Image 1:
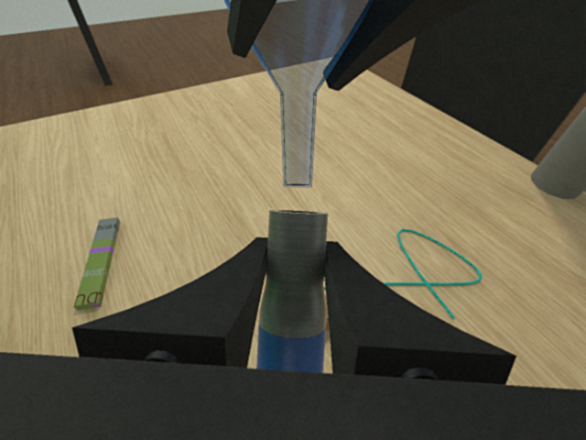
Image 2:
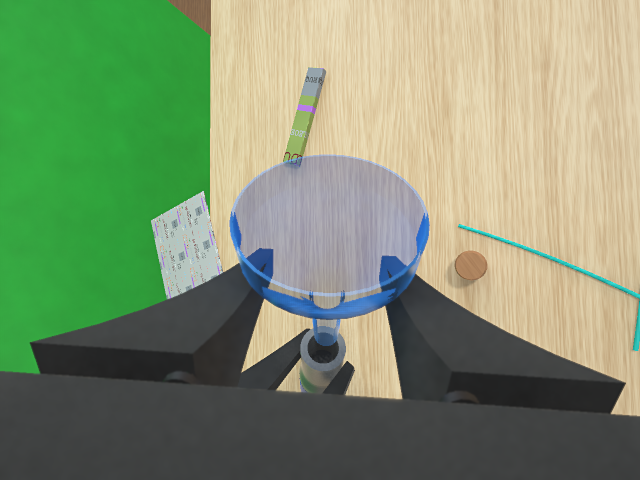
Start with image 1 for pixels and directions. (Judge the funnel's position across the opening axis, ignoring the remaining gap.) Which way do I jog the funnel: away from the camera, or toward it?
toward
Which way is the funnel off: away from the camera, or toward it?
away
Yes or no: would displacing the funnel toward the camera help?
Yes
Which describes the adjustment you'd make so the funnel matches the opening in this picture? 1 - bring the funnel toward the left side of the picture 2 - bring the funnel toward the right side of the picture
2
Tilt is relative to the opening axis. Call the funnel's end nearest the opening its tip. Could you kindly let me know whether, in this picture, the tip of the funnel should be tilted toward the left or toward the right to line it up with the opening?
The tip should be tilted toward the left.
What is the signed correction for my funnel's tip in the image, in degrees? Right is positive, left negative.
-2.8°
